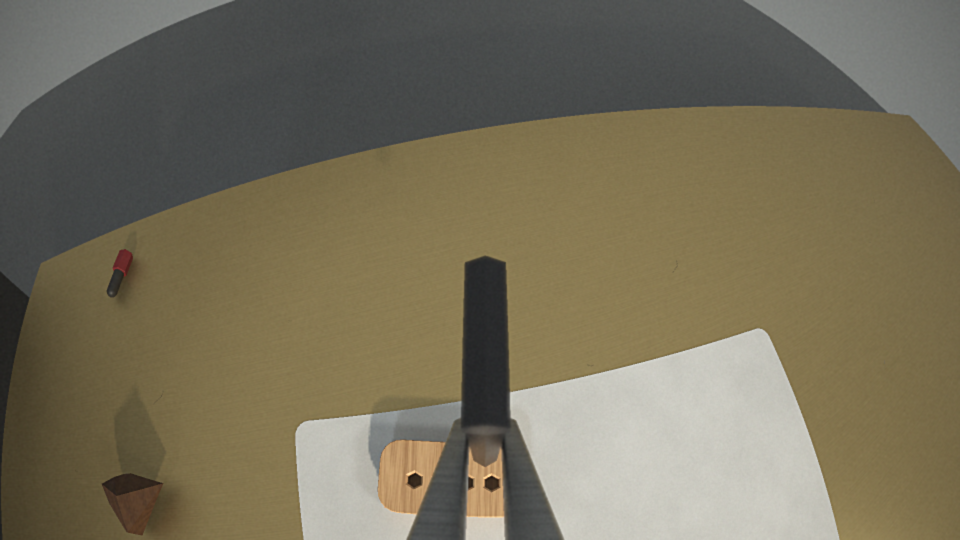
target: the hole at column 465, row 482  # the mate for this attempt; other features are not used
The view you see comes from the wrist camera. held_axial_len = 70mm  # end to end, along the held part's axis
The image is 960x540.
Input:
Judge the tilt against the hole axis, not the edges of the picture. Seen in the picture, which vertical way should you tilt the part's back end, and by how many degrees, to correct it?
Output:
Up, 2°
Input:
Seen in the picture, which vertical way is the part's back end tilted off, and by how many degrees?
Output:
Down, 2°
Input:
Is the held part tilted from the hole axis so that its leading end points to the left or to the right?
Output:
Right
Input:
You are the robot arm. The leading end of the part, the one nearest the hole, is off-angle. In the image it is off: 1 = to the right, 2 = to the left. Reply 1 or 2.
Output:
1
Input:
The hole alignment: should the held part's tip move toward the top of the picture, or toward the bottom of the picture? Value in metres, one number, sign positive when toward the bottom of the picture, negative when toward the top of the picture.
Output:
+0.002
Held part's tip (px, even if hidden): x=485, y=454
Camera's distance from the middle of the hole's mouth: 20.6 cm
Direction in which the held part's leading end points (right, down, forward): [0.00, 0.53, 0.85]
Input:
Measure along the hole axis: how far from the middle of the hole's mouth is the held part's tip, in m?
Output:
Hard to tell from nearly end-on: probably 0.065 to 0.087 m. A look from the side would help.
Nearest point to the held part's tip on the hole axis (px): x=461, y=460
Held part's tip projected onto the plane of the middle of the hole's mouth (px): x=480, y=478
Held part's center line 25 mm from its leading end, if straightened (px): x=488, y=439
